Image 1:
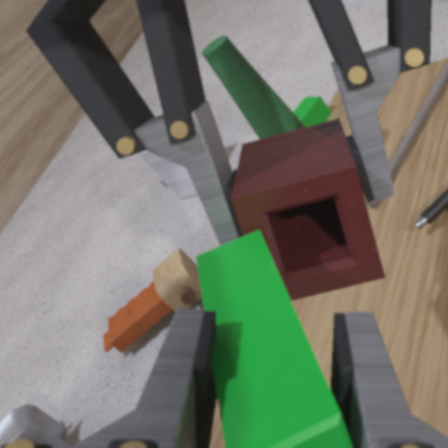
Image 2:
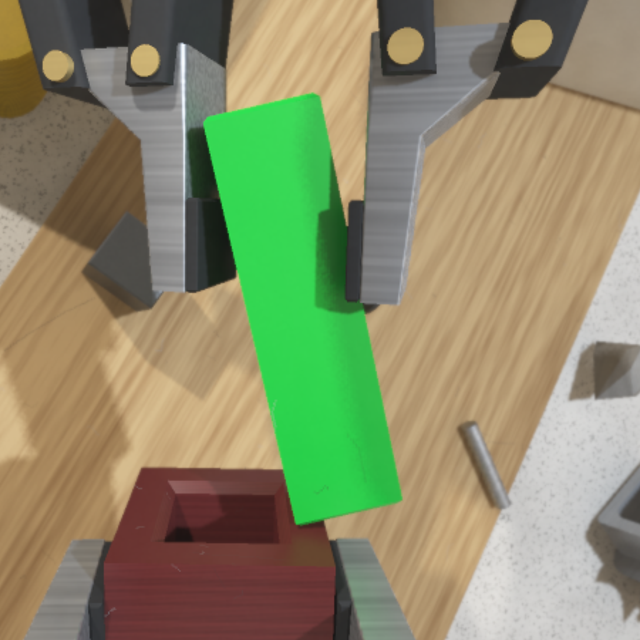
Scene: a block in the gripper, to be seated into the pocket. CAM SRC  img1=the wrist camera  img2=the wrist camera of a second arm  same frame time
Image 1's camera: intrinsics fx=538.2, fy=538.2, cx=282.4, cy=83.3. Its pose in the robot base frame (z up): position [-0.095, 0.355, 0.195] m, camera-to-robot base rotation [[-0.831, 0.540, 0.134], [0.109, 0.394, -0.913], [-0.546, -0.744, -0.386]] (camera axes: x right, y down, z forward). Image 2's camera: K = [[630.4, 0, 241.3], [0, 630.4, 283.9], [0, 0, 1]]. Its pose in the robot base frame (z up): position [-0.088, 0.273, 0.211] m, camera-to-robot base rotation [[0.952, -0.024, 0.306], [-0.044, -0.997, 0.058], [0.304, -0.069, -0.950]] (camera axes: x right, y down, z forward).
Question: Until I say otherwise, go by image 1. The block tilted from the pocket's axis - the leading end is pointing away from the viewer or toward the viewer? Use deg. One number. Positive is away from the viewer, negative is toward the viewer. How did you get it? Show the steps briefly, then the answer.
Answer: If it were straight, the block would be seen about 33° from end-on
It's seen about 29° from end-on
Its rear end leans 33 - 29 = 4° toward the viewer, so its leading end points away from the viewer
Answer: 4
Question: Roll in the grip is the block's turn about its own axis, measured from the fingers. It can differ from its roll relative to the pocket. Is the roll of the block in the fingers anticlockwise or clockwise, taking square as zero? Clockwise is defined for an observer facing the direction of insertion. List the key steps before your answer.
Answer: Across its leading end, its midline runs from (209, 281) to (266, 258)
Square in the fingers, that would run from (208, 272) to (267, 267)
So it's rolled about 19° anticlockwise
Answer: anticlockwise
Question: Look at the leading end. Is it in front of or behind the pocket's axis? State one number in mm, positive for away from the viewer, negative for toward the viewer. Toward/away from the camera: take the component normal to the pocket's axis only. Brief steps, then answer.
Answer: Image 1: leading end at (238, 269), pocket at (309, 239)
Image 2: leading end at (340, 491), pocket at (223, 509)
Let g be the gap along the axis, d the offset away from image 1's camera, and s the offset to the right in image 1
s ≈ -18.7 mm
In image 1 it looks 6.1 mm out along the axis: 0.5 g + 0.86 d + 0.11 s = 6.1
In image 2 it looks 2.9 mm out along the axis: 0.89 g + 0.43 d + 0.15 s = 2.9
Solving: g = 2.5 mm, d = 8.0 mm
Answer: 8.0
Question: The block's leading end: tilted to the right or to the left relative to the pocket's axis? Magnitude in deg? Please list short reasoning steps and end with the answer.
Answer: Leading end at (238, 269)
50 mm back along its center line: (280, 410)
If it were straight, that would be at (215, 435)
The difference has a component of 63.7 px to the right
At about 5.72 px/mm, that's 63.7 / 5.72 = 11.1 mm
Its rear end leans asin(11.1 / 50) = 13° that way, so its leading end points to the left
Answer: left, 13 degrees
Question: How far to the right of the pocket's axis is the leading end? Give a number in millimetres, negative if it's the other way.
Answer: -18.7
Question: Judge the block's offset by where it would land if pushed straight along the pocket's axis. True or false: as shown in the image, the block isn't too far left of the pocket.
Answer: False
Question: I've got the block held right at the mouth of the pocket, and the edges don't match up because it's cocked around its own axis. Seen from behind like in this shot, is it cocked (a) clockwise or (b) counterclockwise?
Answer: b
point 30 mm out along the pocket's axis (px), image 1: (316, 313)
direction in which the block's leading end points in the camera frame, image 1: [-0.23, -0.16, 0.96]
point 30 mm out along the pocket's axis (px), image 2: (225, 337)
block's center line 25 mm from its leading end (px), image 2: (310, 355)
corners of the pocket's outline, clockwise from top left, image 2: (175, 484), (274, 486), (280, 538), (162, 536)
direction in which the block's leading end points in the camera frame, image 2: [0.22, 0.97, 0.14]
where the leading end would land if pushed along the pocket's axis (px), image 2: (339, 505)
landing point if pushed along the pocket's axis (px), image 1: (239, 264)
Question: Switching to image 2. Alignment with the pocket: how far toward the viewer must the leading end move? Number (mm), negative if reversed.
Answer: 3.5
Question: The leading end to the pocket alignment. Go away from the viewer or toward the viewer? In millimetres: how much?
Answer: toward, 3.5 mm
